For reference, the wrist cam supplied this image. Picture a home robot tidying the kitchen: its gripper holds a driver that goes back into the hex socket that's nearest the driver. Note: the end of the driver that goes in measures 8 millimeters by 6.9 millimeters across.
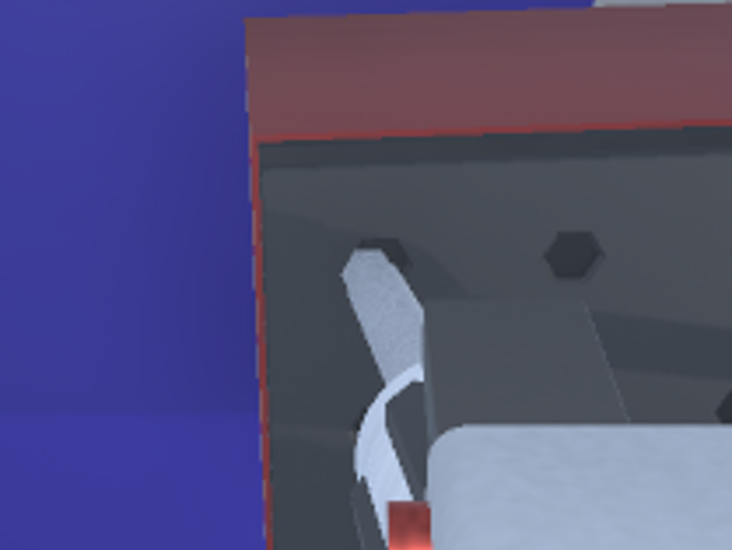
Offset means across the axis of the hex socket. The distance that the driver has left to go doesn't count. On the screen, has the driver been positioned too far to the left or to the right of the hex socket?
It has been positioned too far to the left.
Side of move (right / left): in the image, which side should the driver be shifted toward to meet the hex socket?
Right
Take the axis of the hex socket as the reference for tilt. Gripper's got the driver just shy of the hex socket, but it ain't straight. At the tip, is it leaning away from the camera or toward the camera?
Away
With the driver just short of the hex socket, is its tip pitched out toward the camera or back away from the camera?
Back away from the camera
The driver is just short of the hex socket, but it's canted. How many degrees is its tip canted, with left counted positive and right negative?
+3°
